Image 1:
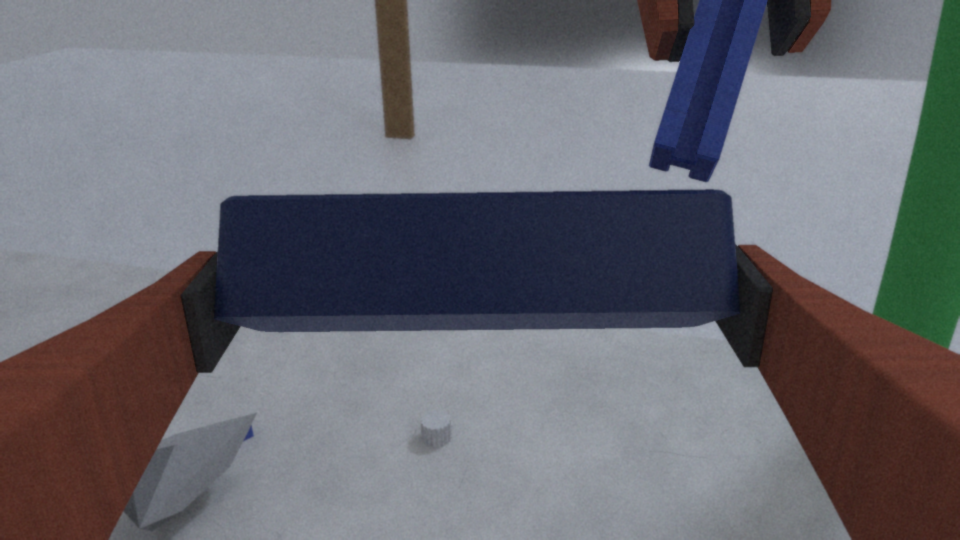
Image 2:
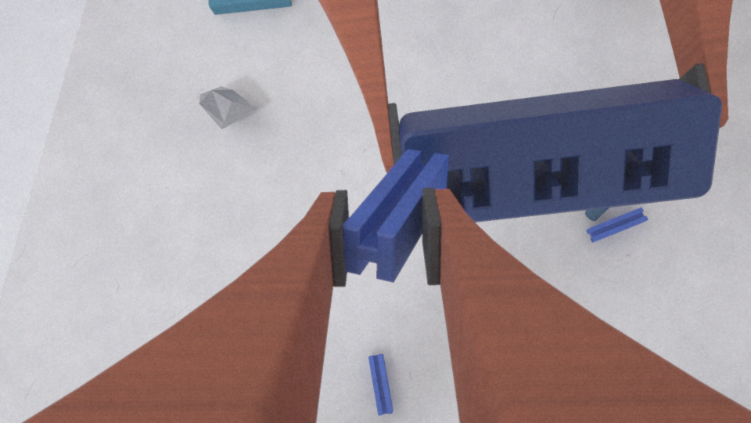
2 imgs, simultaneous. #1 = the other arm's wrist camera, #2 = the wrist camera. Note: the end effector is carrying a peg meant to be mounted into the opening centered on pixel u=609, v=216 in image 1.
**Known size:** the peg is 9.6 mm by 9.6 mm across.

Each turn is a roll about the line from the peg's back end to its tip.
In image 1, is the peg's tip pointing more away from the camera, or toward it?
Toward
